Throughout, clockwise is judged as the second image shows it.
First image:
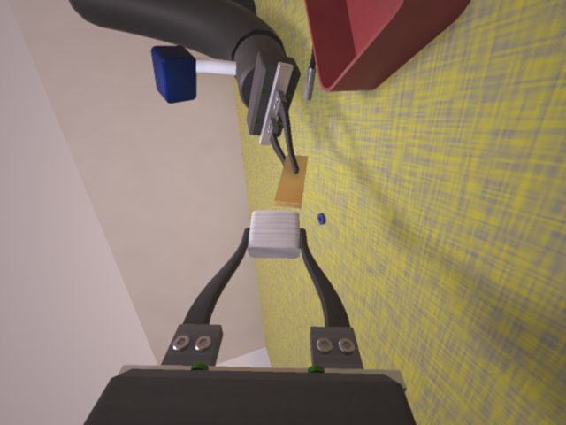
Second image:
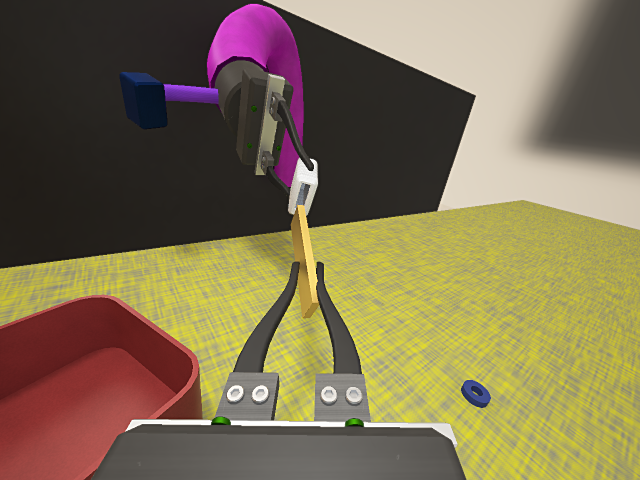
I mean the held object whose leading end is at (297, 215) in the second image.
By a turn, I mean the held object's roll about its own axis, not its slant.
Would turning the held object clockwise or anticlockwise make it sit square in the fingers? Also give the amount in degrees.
Anticlockwise, 17.7 degrees
